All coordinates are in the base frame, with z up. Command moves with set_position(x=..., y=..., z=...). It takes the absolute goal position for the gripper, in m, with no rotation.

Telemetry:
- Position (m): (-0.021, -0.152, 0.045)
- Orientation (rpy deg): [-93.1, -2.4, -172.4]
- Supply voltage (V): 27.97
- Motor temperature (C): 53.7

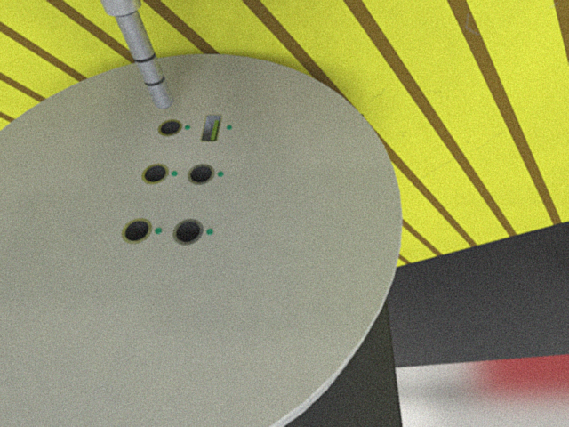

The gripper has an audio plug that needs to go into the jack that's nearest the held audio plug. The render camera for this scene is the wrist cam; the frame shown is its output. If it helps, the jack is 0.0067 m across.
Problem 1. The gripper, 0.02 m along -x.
set_position(x=-0.041, y=-0.152, z=0.045)
